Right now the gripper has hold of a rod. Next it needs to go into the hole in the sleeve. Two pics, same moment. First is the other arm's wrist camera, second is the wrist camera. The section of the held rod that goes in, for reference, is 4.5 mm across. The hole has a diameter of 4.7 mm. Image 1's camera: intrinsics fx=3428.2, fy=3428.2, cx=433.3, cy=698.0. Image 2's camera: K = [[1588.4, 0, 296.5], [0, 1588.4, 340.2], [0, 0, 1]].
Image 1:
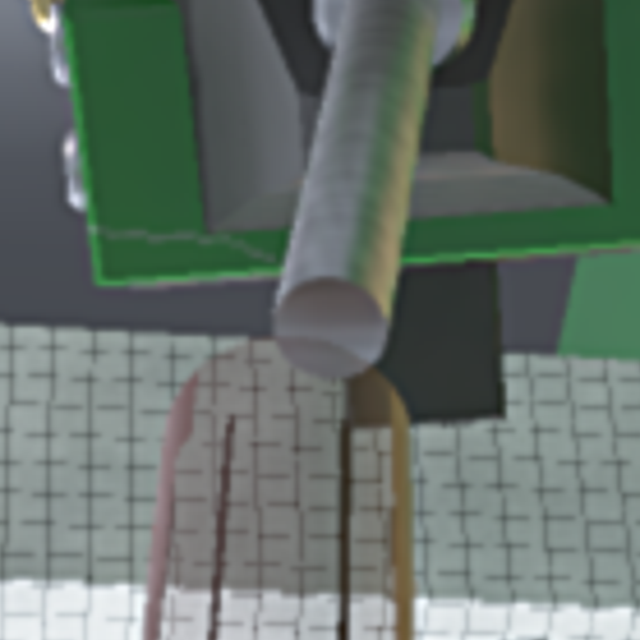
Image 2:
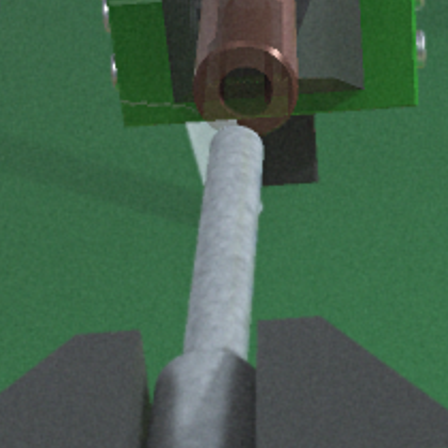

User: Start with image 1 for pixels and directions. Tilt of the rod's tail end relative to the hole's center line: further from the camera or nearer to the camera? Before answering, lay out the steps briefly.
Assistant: Tip at [329, 328]
30 mm back along its center line: [389, 29]
If it were straight, that would be at [336, 57]
The difference has a component of 32.0 px nearer to the camera
At about 20.69 px/mm, that's 32.0 / 20.69 = 1.5 mm
Its tail end leans asin(1.5 / 30) = 3° that way, so its tip points further from the camera
So: nearer
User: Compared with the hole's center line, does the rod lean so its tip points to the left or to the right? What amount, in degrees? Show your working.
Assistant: Tip at [329, 328]
30 mm back along its center line: [389, 29]
If it were straight, that would be at [336, 57]
The difference has a component of 51.8 px to the right
At about 21.63 px/mm, that's 51.8 / 21.63 = 2.4 mm
Its tail end leans asin(2.4 / 30) = 5° that way, so its tip points to the left
So: left, 5°
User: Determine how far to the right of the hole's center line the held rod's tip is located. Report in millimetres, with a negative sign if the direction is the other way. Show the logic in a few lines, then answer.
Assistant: Tip at [329, 328], hole at [288, 443]
Gap along the axis ≈ 8.3 mm
Pushed straight in, it lands at [327, 423]
Its miss has a component of 38.6 px to the right
Scale that way ≈ 27.18 px/mm
Offset = 38.6 / 27.18 = 1.4 mm
So: 1.4
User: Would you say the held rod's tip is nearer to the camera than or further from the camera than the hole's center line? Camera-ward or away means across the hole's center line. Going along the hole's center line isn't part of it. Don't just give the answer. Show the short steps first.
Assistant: Image 1: tip at [329, 328], hole at [288, 443]
Image 2: tip at [236, 149], hole at [245, 92]
Let g be the gap along the axis, d the offset away from image 1's camera, and s the offset to the right in image 1
s ≈ 1.4 mm
In image 1 it looks 4.6 mm out along the axis: 0.45 g - 0.89 d + 0.01 s = 4.6
In image 2 it looks -0.6 mm across the axis (right is positive): 0.97 d + 0.24 s = -0.6
Solving: g = 8.3 mm, d = -1.0 mm
So: nearer
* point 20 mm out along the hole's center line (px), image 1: [298, 230]
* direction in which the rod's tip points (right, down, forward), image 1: [-0.07, 0.55, -0.83]
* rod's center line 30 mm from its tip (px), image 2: [213, 370]
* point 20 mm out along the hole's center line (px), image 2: [241, 194]
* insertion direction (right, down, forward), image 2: [-0.01, -0.52, 0.85]
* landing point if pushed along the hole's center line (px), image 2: [238, 109]
